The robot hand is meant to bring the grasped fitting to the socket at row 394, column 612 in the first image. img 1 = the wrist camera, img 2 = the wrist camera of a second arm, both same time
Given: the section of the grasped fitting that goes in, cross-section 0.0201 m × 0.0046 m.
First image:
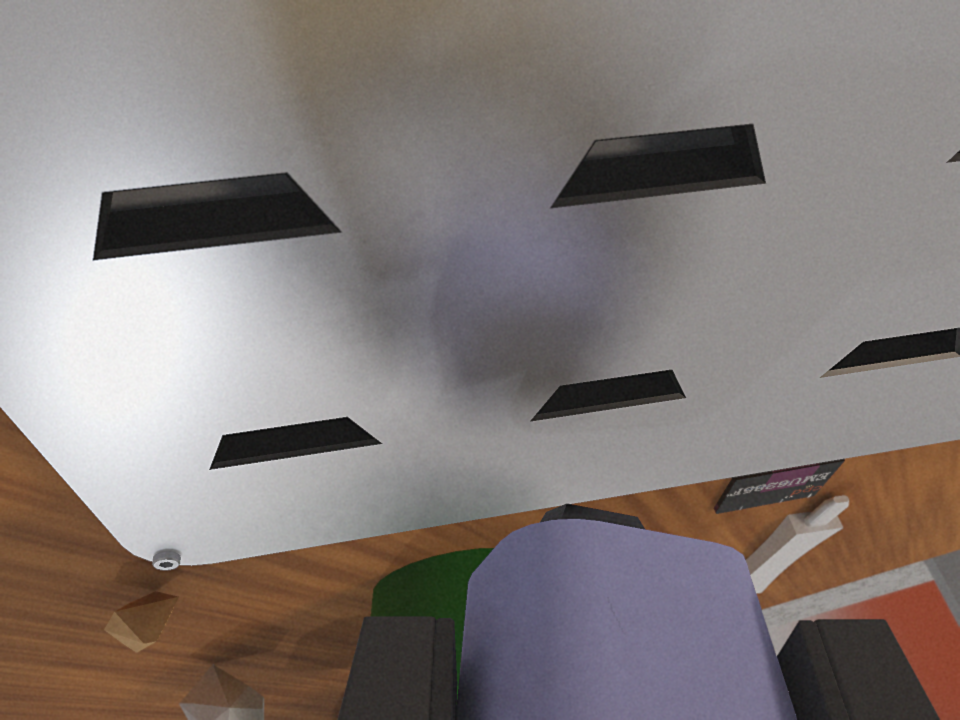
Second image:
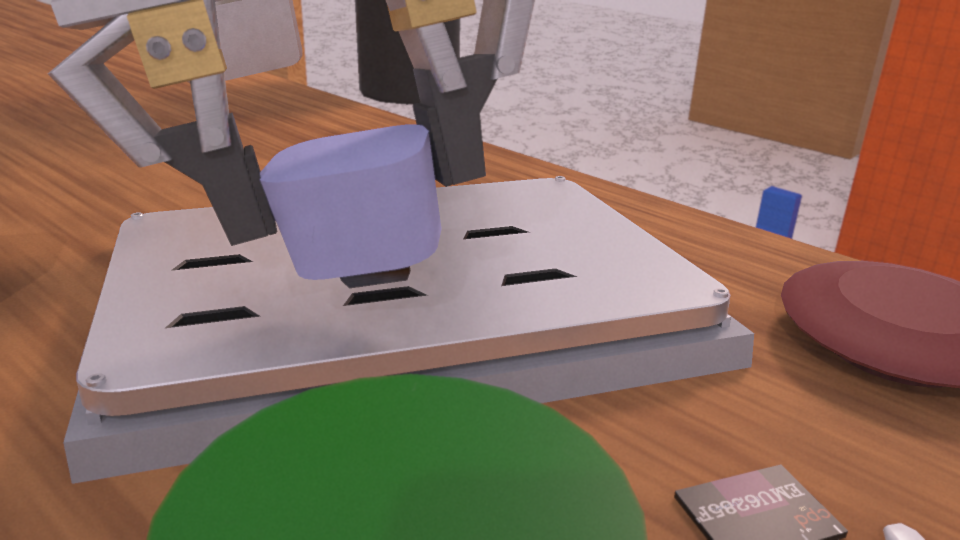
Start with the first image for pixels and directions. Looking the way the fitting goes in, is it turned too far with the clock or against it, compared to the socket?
With it
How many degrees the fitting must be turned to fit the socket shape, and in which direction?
20.1° counterclockwise
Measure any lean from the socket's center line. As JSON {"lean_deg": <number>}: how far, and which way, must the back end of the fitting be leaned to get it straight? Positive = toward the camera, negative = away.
{"lean_deg": -3.6}
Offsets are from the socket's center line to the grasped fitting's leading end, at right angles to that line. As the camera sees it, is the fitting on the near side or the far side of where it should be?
the far side
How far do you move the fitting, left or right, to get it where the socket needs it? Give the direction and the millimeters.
8.5 mm right
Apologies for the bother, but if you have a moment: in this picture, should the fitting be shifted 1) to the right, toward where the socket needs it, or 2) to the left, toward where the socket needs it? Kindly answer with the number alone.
1
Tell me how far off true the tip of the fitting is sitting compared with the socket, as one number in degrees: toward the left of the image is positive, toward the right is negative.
-10.0°
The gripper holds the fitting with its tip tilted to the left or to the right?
The tip is tilted to the right.
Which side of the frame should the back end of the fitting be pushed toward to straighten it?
Right
